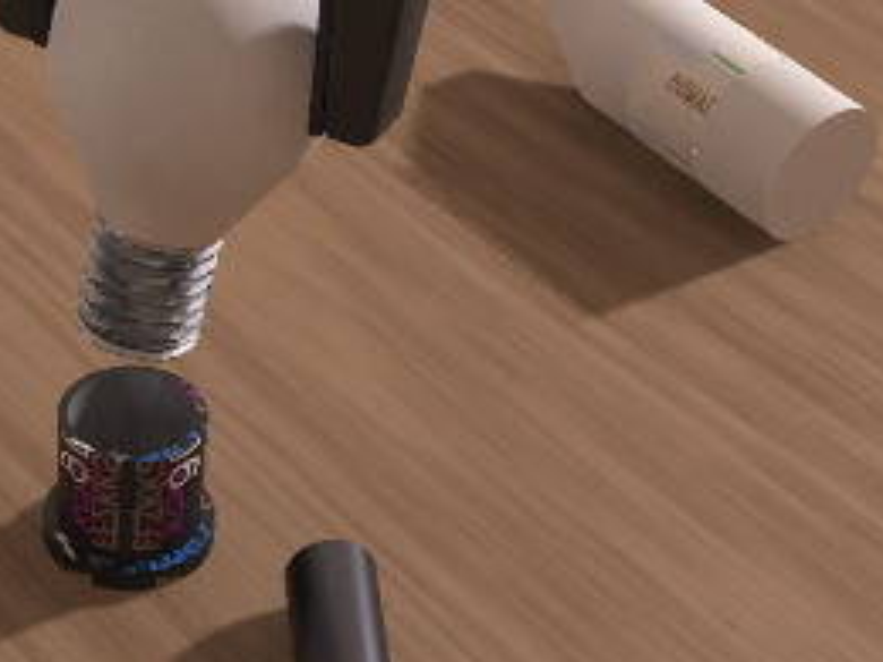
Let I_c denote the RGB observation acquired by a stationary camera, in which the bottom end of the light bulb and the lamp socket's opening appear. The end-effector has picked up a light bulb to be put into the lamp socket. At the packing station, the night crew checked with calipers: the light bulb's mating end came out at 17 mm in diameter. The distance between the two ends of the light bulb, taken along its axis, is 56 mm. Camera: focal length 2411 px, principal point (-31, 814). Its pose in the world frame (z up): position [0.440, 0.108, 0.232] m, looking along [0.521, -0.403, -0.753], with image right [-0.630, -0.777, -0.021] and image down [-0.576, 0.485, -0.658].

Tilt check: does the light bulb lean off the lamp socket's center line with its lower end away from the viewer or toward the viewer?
Toward

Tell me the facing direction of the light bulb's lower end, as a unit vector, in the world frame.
[0.02, 0.20, -0.98]

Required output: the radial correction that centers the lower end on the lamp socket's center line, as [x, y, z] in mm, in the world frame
[-0.7, 0.4, 0.0]

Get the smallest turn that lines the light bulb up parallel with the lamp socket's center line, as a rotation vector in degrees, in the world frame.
[-12, 1, 0]

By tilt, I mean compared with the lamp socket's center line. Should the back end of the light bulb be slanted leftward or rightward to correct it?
It should be slanted leftward.

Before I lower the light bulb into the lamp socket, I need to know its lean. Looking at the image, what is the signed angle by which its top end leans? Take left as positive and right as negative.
-10°

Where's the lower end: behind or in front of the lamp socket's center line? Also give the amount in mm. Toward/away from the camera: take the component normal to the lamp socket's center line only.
Behind, 0.8 mm

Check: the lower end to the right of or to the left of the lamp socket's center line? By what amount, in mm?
Left, 0.2 mm
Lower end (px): (134, 329)
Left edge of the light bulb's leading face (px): (77, 319)
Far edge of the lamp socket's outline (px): (134, 371)
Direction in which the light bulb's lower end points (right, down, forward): [-0.15, 0.73, 0.67]
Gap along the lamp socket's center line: 13.3 mm
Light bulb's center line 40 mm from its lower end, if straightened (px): (145, 56)
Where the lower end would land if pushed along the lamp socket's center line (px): (131, 408)
